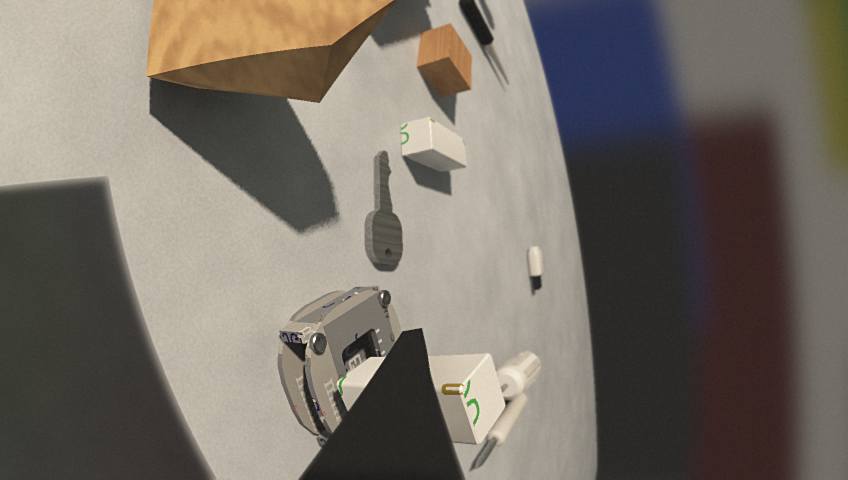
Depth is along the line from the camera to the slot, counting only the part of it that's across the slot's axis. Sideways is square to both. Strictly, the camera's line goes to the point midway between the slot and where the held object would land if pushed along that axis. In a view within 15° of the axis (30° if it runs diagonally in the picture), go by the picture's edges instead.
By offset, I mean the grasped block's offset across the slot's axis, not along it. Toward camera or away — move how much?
9.2 mm away from the camera.

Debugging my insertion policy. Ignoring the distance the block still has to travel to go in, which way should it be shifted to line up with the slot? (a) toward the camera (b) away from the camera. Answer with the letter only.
b

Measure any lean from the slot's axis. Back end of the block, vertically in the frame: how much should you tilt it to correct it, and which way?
3°, down

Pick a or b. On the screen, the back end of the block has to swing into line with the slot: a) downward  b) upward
a

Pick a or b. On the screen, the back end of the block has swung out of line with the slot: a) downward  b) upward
b

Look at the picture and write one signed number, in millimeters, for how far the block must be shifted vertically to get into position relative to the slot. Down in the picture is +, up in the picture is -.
-7.8 mm

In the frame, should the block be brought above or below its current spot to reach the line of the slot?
Above

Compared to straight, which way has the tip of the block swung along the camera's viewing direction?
Away from the camera
